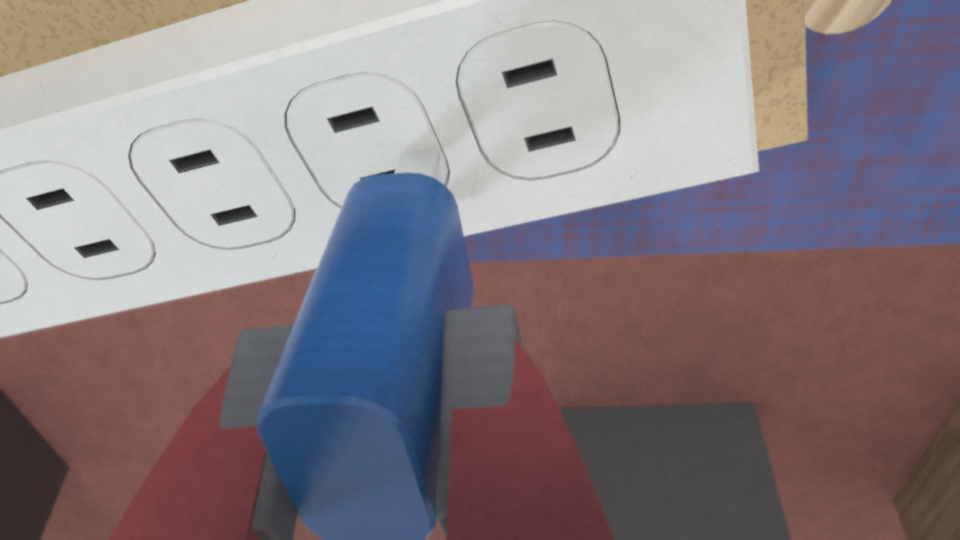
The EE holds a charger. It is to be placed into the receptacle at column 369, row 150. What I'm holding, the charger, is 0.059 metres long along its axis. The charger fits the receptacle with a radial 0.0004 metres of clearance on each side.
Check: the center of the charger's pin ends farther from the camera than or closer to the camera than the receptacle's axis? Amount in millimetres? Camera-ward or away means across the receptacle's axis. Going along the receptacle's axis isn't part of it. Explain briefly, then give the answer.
Tip at (428, 186), receptacle at (369, 150)
Gap along the axis ≈ 1.3 mm
Pushed straight in, it lands at (429, 181)
Its miss has a component of 22.9 px farther from the camera
Scale that way ≈ 4.67 px/mm
Offset = 22.9 / 4.67 = 4.9 mm
Answer: farther, 4.9 mm
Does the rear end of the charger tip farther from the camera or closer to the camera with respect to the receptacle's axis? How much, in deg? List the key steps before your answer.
If it were straight, the charger would be seen about 41° from end-on
It's seen about 35° from end-on
Its rear end leans 41 - 35 = 6° closer to the camera, so its tip points farther from the camera
Answer: closer, 6 degrees
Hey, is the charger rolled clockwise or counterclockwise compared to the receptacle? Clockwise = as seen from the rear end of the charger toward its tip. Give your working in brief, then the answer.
Across its tip, its midline runs from (410, 187) to (447, 185)
Matched to the receptacle, that would run from (411, 190) to (446, 183)
So it's rolled about 9° clockwise
Answer: clockwise
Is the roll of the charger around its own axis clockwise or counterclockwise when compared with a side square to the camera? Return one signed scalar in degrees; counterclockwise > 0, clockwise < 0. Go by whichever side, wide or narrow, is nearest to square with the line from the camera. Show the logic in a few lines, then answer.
Across its tip, its midline runs from (410, 187) to (447, 185)
Square to the camera, that would run from (410, 181) to (446, 191)
So it's rolled about 23° counterclockwise
Answer: +23
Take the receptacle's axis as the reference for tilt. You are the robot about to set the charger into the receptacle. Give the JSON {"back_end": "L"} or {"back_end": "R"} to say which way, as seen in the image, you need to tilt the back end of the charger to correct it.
{"back_end": "R"}
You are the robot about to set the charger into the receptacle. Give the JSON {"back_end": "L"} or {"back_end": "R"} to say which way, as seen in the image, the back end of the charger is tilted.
{"back_end": "L"}
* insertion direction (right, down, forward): [0.01, -0.73, 0.68]
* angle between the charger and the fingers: 10 degrees
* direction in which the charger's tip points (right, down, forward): [0.10, -0.64, 0.76]
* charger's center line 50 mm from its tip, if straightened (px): (407, 452)
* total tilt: 9 degrees
